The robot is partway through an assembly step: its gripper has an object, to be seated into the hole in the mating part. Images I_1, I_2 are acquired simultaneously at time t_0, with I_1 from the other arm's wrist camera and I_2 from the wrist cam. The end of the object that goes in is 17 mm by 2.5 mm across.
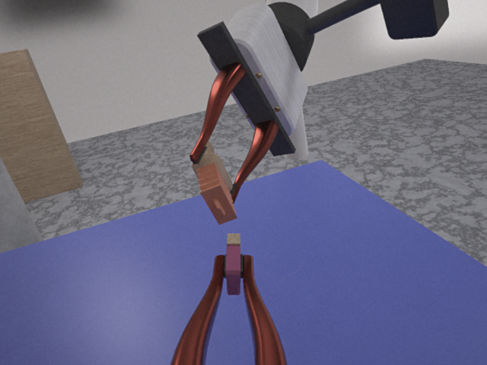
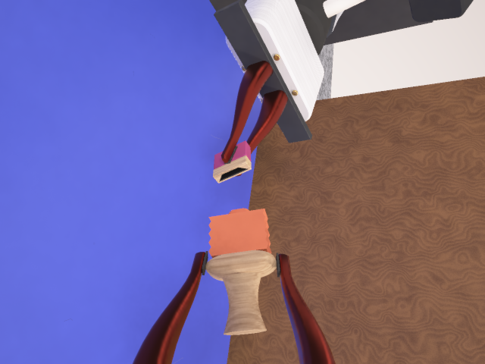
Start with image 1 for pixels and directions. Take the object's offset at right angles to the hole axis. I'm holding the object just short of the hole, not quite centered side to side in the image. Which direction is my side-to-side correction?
Rightward.

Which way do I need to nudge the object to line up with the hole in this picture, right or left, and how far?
Right, 9 mm
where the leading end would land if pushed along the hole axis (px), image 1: x=219, y=246

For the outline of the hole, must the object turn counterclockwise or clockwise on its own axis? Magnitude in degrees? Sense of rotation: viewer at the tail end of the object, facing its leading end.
counterclockwise, 17.2 deg

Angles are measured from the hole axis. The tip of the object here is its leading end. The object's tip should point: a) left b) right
a

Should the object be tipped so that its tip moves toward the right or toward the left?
Its tip should move toward the left.

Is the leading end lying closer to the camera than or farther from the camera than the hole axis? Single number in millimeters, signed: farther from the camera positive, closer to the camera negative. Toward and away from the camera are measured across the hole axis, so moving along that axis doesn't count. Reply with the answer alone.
+1
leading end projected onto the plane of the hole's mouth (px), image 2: x=238, y=181
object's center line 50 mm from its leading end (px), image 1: x=210, y=163
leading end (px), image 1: x=221, y=212
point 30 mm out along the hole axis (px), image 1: x=235, y=205
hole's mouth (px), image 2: x=231, y=173
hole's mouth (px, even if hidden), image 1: x=234, y=246
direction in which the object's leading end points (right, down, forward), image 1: [0.21, 0.65, -0.73]
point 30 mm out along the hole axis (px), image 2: x=231, y=207
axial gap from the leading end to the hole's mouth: 25 mm

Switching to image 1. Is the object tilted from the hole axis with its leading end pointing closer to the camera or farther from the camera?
closer

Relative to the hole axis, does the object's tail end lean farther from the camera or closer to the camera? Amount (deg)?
farther, 4.4 deg
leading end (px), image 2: x=238, y=209

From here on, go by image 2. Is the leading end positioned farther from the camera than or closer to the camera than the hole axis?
farther

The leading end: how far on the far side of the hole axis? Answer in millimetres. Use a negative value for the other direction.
+7
